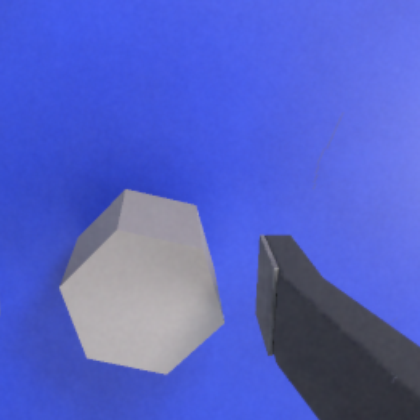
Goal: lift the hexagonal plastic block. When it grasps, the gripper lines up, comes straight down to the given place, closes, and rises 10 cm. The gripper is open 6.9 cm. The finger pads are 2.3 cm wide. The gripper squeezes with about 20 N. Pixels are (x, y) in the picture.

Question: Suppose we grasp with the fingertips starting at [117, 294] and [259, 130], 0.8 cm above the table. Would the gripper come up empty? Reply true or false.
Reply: true
